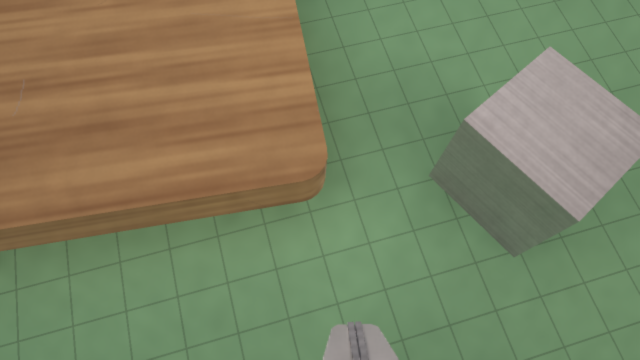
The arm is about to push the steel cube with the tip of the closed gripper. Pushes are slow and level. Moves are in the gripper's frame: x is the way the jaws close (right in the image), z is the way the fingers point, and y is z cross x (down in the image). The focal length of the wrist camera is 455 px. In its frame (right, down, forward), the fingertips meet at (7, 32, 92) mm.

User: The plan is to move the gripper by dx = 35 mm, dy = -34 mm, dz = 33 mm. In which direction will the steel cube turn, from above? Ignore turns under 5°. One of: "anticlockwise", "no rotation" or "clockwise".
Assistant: clockwise
